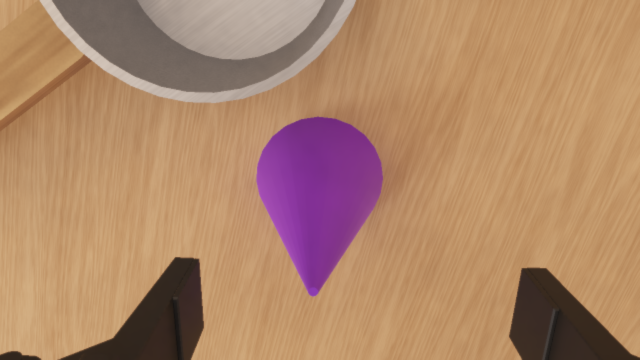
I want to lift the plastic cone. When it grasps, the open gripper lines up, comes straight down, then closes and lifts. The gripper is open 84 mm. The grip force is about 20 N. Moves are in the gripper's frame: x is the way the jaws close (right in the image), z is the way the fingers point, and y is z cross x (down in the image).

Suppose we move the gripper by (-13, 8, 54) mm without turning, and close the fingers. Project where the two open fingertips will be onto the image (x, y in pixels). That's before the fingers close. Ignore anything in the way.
(206, 232) and (425, 238)

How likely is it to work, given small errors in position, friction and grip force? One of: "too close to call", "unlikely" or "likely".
likely
